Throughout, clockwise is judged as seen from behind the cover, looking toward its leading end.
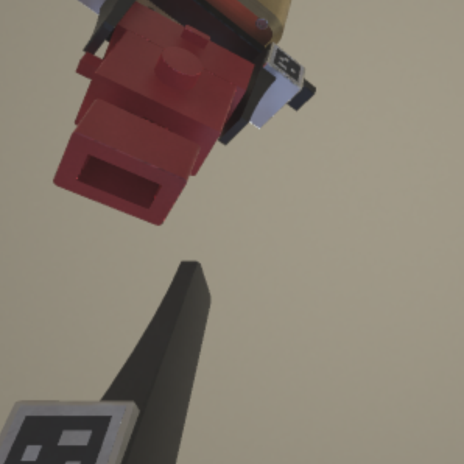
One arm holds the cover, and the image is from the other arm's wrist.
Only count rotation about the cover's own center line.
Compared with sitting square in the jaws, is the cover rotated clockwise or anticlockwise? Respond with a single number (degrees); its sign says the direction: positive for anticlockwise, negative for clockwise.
-11
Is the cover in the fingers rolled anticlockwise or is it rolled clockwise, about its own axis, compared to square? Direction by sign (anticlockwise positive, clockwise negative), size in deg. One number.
-11
